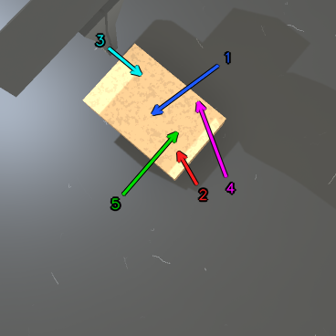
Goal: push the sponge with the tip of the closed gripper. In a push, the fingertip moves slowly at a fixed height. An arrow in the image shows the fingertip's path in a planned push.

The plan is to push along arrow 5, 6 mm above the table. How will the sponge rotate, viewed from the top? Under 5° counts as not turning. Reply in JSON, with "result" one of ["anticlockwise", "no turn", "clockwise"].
{"result": "anticlockwise"}
